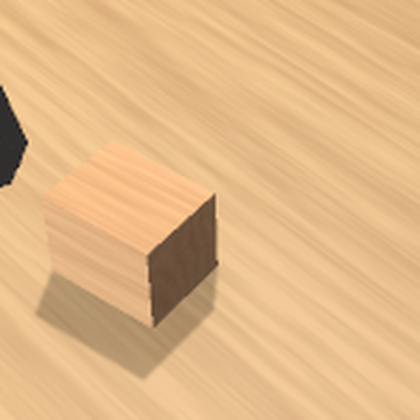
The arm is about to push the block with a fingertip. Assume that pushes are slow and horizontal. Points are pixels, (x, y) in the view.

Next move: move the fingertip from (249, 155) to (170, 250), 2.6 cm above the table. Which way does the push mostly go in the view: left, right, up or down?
down

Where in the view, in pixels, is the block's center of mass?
(132, 232)

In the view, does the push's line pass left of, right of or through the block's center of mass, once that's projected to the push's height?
Right of it

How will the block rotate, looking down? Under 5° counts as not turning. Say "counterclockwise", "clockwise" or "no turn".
clockwise
